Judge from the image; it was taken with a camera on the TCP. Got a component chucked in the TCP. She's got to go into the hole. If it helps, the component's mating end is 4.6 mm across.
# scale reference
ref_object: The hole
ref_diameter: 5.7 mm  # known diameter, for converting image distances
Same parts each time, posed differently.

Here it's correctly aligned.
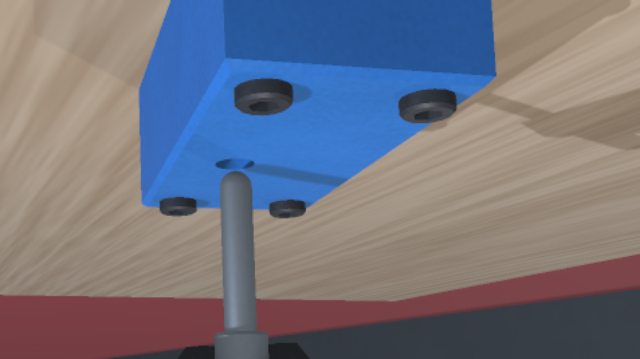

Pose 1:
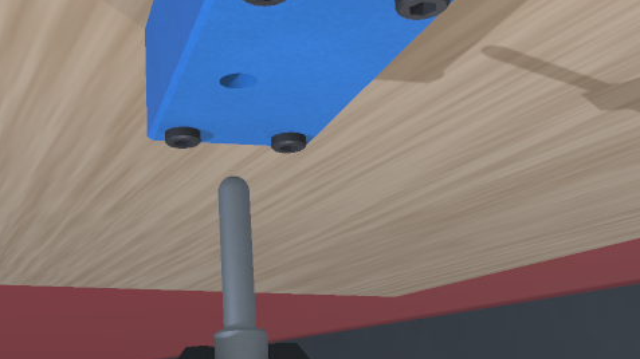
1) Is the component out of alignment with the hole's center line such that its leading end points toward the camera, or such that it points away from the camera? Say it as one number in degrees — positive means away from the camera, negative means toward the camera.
4.8

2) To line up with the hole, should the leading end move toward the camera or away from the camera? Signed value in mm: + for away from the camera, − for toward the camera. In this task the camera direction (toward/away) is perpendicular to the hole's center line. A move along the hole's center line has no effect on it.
0

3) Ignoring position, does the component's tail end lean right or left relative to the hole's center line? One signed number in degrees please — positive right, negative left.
0.7

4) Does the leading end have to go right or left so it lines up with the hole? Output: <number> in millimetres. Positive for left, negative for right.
-1

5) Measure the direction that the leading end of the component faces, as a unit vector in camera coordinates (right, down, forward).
[-0.04, -0.98, 0.20]

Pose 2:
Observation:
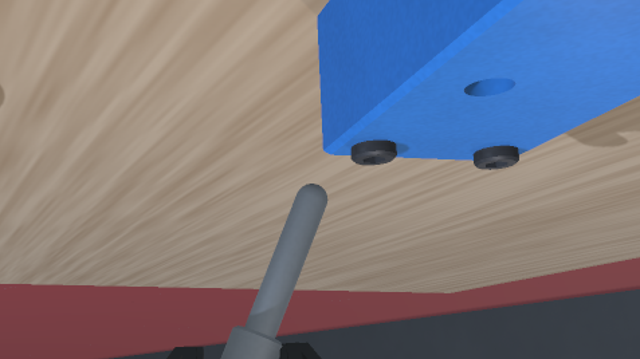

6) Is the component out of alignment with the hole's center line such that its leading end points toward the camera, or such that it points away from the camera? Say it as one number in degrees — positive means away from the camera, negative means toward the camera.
6.2

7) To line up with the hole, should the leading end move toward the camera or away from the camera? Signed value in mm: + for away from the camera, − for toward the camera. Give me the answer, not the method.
-20

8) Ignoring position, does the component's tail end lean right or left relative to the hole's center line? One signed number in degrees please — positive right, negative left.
-22.6

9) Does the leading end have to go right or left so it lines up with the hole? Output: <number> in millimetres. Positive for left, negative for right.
-22

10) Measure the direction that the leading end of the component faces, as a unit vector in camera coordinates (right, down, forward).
[0.36, -0.93, 0.10]

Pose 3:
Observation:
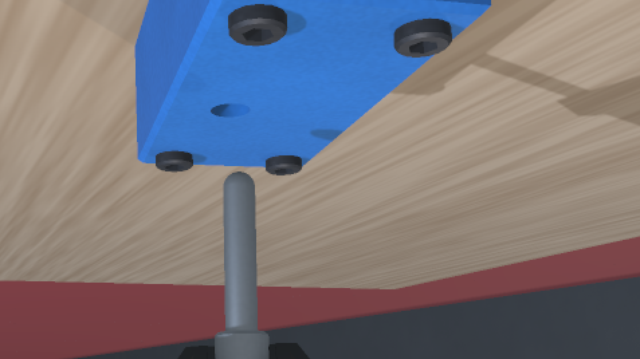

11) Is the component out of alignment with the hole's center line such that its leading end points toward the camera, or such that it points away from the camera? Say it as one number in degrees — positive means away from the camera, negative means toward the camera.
1.0

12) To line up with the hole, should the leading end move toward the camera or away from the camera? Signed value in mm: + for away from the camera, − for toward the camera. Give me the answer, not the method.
-2

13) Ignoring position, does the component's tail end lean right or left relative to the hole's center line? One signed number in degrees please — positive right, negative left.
-1.0

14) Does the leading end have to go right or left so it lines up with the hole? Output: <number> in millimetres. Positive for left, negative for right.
1

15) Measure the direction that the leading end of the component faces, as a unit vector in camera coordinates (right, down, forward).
[-0.02, -0.99, 0.11]

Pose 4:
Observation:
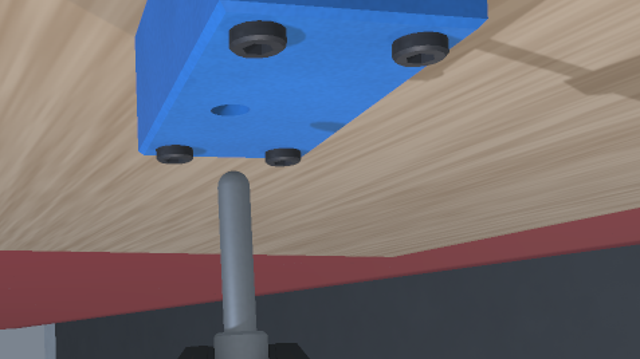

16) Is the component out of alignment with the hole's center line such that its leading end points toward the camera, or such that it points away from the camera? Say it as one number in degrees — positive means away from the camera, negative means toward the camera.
2.2

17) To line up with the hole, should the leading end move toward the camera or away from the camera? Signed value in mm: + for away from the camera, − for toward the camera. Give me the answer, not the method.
1

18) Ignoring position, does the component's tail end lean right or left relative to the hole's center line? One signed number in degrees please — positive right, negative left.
0.6

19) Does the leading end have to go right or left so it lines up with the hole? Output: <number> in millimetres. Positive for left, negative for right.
0

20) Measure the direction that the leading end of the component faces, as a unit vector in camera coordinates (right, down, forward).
[-0.05, -1.00, 0.08]

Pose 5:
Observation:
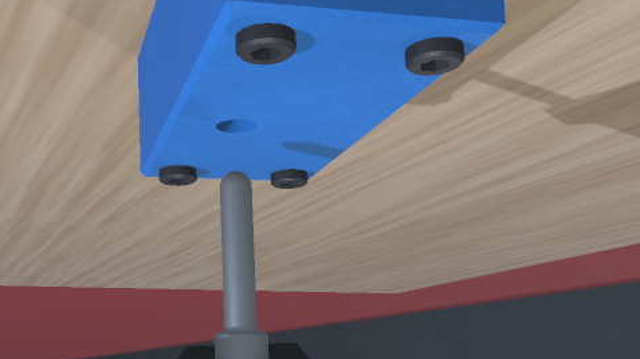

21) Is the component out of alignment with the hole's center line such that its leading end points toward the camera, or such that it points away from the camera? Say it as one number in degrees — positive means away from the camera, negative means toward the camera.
0.0

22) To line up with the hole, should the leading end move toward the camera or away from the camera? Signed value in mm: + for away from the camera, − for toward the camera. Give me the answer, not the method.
-3

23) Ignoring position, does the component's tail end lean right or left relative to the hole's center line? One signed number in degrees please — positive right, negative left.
0.0

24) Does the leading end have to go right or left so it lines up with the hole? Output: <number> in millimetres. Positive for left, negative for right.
0

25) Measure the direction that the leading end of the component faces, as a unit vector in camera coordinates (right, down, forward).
[-0.03, -1.00, 0.09]

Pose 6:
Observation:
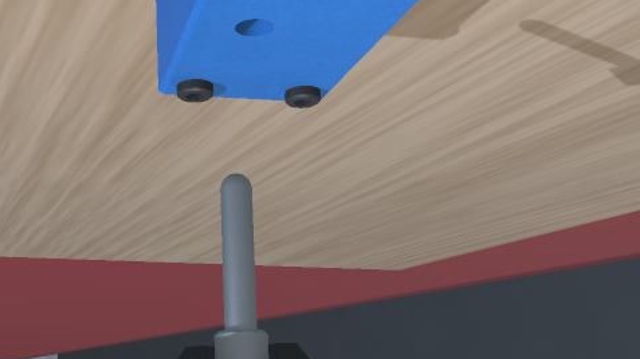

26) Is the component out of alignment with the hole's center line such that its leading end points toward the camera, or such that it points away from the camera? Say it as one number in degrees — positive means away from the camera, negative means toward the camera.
3.4

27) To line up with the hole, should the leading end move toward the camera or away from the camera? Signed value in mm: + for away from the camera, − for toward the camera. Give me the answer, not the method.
-2

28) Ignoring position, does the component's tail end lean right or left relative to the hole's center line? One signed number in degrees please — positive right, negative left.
0.0

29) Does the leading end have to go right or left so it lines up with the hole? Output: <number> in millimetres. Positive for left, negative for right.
-4

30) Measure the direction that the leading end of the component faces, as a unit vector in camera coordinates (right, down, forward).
[-0.03, -0.99, 0.15]

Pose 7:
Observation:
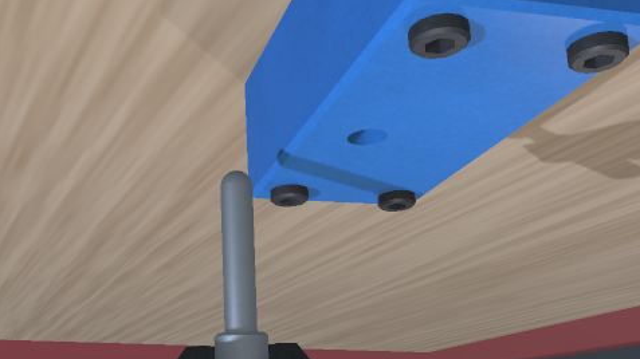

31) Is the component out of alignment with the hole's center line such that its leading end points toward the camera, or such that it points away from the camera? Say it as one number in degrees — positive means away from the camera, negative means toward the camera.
-6.0

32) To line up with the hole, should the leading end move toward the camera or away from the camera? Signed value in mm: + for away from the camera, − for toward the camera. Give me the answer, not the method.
0

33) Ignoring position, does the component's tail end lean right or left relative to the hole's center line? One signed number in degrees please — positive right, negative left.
-0.7

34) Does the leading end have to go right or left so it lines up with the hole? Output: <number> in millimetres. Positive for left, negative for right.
-19

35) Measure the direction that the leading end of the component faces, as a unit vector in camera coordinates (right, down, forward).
[-0.03, -1.00, 0.07]
